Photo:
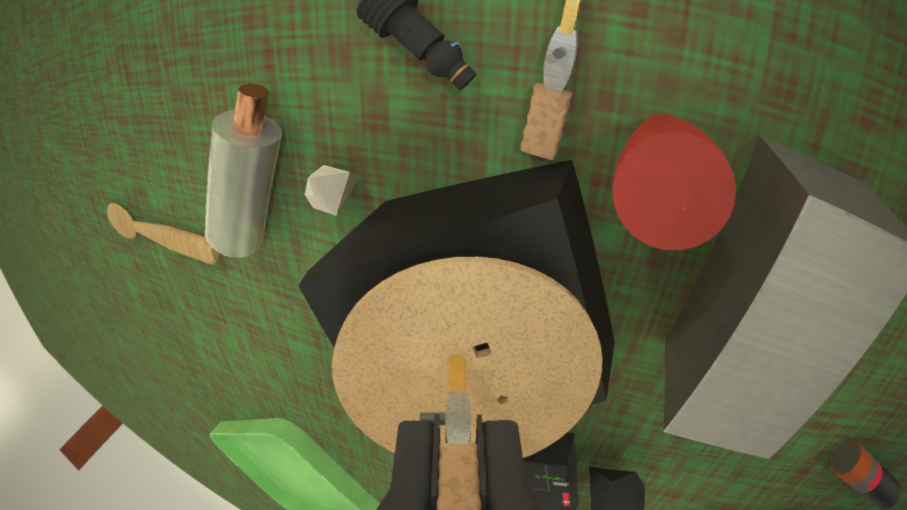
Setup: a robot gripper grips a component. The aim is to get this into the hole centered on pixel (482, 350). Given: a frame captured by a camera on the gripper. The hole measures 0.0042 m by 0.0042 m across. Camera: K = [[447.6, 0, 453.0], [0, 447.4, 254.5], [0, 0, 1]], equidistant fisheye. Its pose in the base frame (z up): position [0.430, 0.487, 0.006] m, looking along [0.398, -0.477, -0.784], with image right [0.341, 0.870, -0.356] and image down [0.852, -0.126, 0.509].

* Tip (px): [457, 359]
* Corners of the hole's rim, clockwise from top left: [471, 346], [487, 342], [492, 354], [476, 358]
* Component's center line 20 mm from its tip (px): [457, 414]
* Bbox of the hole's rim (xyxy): [471, 342, 492, 358]
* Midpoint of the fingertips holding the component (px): [457, 435]
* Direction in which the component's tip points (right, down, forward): [0.00, -0.42, 0.91]
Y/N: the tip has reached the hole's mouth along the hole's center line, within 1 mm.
Yes
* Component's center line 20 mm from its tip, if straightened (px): [457, 414]
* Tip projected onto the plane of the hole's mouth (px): [457, 358]
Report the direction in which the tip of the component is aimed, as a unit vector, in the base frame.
[0.00, -0.38, -0.93]
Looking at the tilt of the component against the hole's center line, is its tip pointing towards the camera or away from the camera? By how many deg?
0°
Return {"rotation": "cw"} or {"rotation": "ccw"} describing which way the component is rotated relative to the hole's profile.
{"rotation": "cw"}
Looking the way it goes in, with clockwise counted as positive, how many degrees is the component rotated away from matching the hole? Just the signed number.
+20
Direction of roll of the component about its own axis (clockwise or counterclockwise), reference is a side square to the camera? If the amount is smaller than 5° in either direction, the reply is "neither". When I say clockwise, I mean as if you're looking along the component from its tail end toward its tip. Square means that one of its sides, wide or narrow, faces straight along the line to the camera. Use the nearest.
neither
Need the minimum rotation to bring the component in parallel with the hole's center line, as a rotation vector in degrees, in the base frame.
[0, 0, 0]
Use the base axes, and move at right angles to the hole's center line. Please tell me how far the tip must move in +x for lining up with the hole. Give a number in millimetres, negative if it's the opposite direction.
0
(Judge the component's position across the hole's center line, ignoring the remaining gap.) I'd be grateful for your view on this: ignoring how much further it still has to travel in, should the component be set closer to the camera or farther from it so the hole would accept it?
closer
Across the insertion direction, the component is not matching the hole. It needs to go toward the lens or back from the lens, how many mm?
Toward the lens, 2 mm.
